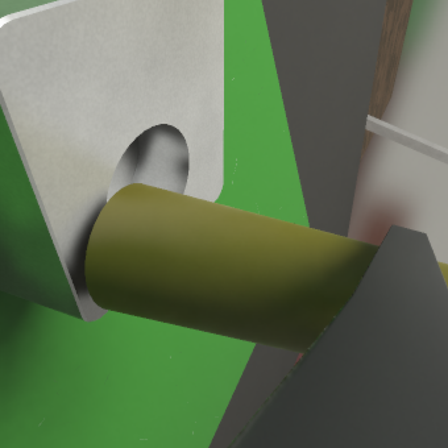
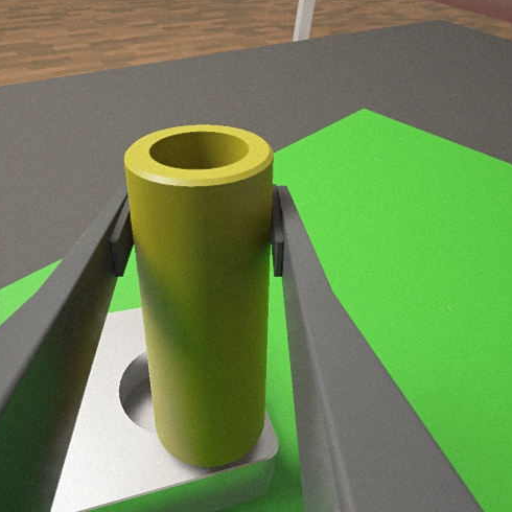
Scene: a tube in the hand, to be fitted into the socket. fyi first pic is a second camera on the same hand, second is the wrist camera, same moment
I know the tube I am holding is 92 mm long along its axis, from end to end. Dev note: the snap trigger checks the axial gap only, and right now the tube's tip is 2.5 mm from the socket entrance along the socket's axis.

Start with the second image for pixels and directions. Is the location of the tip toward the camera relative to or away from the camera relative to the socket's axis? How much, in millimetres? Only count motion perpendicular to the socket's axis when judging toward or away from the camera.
Toward, 12 mm
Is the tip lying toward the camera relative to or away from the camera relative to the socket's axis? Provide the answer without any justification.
Toward
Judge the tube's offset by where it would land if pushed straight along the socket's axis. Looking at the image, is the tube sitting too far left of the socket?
No
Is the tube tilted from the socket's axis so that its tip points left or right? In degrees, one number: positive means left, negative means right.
-6
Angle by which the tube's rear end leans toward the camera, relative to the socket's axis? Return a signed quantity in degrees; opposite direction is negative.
-5
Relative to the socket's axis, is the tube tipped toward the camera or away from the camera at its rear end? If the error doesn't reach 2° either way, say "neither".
Away
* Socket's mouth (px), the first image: (152, 187)
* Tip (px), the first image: (128, 247)
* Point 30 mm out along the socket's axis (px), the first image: (255, 227)
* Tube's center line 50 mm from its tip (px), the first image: (312, 292)
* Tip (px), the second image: (210, 415)
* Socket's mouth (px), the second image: (172, 385)
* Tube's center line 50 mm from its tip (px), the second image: (205, 291)
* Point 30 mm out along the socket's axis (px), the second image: (174, 324)
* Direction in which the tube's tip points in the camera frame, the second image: [0.00, 0.88, 0.47]
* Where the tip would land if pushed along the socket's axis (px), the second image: (209, 420)
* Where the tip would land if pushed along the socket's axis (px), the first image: (119, 243)
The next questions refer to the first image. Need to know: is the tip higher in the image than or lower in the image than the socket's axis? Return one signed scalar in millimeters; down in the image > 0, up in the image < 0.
18
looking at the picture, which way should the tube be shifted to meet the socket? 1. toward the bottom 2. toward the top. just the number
2
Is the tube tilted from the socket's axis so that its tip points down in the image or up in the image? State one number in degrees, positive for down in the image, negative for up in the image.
8
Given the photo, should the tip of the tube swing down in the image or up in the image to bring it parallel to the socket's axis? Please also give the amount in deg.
Up, 8°
